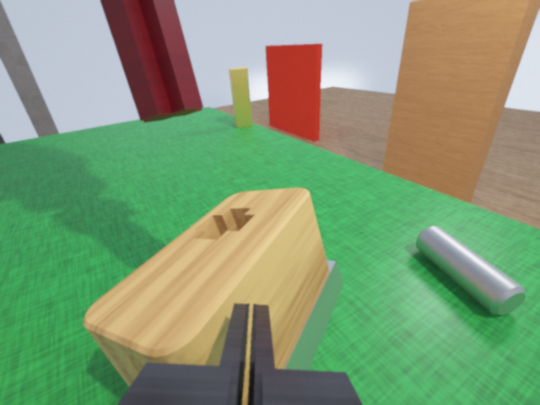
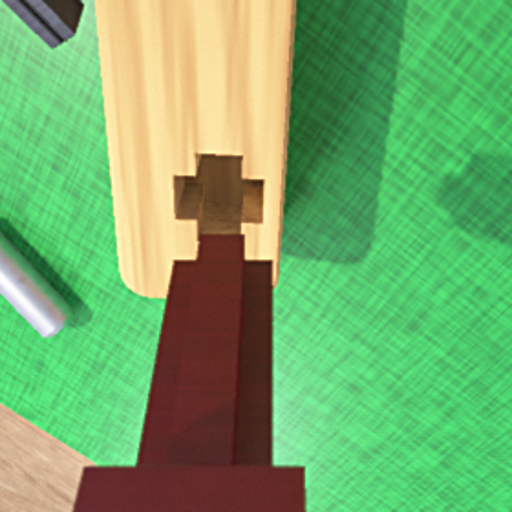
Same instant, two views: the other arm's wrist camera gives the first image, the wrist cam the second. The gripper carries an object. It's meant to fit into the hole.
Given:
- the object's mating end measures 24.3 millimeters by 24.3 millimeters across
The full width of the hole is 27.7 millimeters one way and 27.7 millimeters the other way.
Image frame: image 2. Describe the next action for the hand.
Swing the object's rear end 7.9 degrees towards the camera, pivoting on its leading end. Roll it 3.0 degrees clockwise, as seen from its rear end. Shift the object 4.6 mm left. Then slide it straight in.

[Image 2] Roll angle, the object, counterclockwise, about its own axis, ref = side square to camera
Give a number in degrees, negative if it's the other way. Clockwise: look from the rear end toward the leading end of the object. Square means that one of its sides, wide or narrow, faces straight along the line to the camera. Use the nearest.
7.1
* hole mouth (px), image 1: (224,222)
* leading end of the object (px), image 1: (173,115)
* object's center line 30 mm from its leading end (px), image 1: (148,35)
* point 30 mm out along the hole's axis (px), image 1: (200,162)
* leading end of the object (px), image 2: (224,277)
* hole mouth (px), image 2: (218,199)
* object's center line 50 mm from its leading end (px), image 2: (211,424)
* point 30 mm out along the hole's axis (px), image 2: (212,240)
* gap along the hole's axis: 51.2 mm
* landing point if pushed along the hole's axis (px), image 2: (233,201)
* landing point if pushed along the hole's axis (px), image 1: (217,222)
